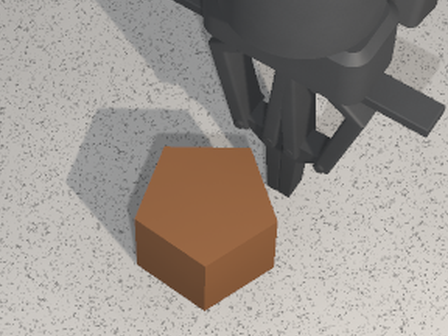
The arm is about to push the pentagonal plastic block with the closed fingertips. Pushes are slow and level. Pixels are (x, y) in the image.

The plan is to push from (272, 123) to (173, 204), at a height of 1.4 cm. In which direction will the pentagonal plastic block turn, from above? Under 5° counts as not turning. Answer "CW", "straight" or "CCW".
CCW
